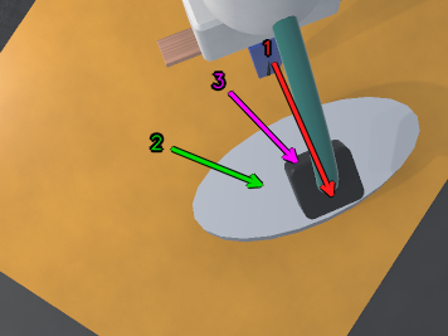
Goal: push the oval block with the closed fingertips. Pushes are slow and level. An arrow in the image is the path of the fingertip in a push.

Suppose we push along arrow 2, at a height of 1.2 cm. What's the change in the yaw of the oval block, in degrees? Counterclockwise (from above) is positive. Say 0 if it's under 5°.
13
